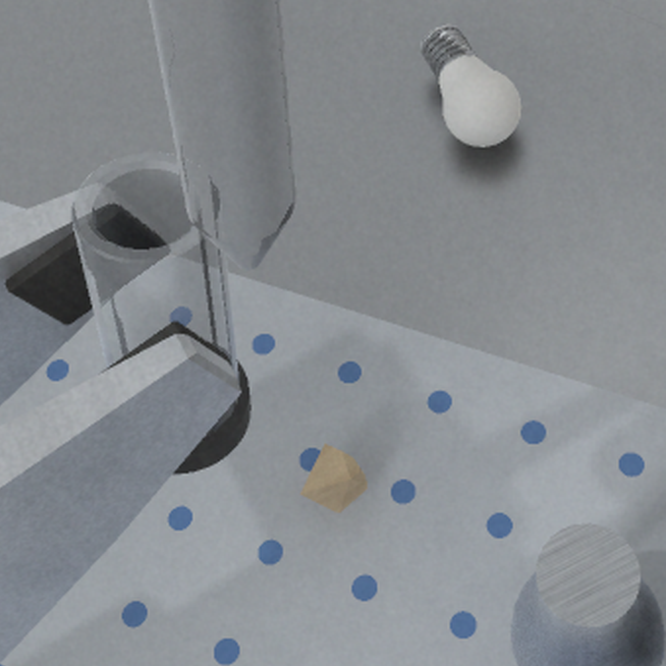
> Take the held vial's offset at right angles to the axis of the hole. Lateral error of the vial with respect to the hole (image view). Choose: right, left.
Right

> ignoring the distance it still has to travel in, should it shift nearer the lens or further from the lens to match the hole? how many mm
further from the lens, 29.1 mm

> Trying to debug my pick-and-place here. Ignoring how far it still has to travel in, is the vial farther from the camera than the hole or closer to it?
Closer

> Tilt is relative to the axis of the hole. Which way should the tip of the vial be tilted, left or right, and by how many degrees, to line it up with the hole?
Left, 2 degrees

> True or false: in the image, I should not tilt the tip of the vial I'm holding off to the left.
False

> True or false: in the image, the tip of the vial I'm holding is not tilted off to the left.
True
